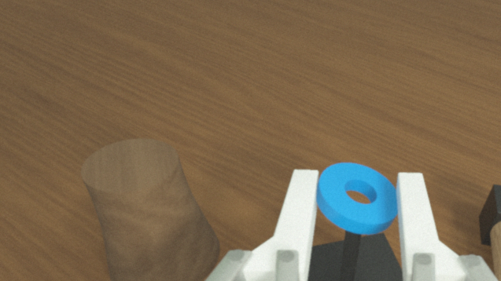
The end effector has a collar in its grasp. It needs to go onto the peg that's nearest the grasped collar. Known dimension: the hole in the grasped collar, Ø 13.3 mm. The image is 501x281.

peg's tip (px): (353, 229)
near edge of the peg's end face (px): (353, 235)
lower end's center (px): (355, 202)
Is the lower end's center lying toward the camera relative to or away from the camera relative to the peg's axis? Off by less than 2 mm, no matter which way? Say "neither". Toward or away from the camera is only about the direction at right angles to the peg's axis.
away
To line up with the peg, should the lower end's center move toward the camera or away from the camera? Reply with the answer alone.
toward
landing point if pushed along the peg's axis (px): (354, 213)
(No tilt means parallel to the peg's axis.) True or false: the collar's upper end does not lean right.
false
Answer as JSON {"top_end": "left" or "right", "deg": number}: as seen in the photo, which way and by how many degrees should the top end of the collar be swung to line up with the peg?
{"top_end": "left", "deg": 13}
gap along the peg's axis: 6.5 mm
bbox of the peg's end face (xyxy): [345, 222, 362, 235]
